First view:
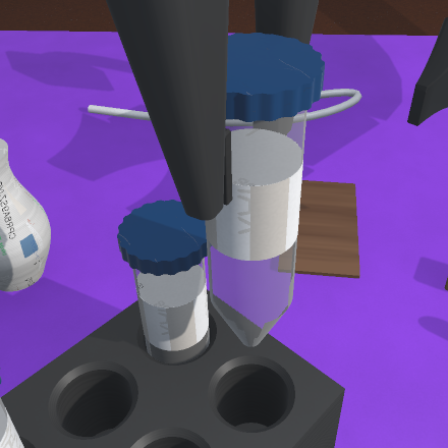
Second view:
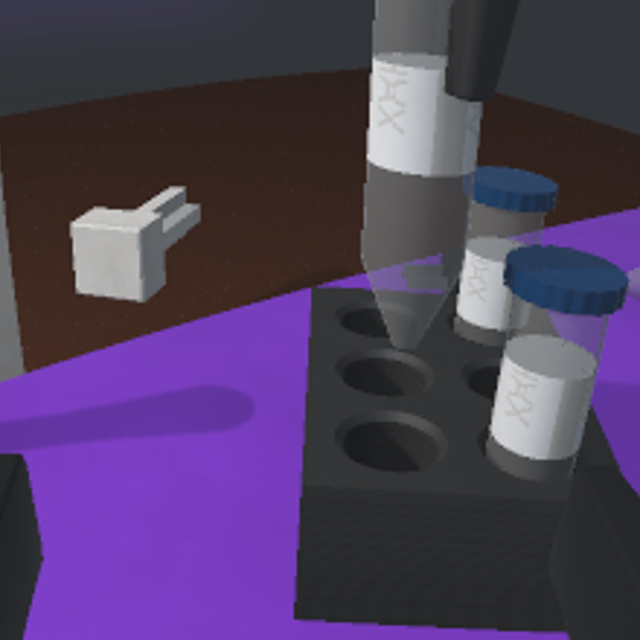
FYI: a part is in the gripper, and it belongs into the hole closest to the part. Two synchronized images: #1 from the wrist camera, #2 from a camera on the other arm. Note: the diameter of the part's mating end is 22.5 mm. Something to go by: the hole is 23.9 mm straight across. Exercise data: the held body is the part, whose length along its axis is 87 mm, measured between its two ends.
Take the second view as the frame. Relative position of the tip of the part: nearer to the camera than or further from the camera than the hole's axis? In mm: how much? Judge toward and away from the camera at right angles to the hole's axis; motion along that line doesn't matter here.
0.1 mm nearer
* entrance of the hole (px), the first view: (251, 391)
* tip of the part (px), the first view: (251, 339)
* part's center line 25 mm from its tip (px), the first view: (251, 279)
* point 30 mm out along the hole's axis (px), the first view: (252, 331)
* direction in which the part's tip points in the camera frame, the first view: [0.00, 0.78, 0.63]
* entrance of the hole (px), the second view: (391, 439)
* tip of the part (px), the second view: (404, 343)
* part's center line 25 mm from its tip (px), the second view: (414, 240)
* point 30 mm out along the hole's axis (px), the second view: (403, 327)
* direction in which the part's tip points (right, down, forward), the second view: [0.00, 0.79, 0.62]
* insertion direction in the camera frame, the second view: [0.00, 0.79, 0.62]
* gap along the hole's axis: 26.1 mm
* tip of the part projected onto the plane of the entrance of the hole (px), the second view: (393, 440)
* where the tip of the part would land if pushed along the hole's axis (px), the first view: (250, 390)
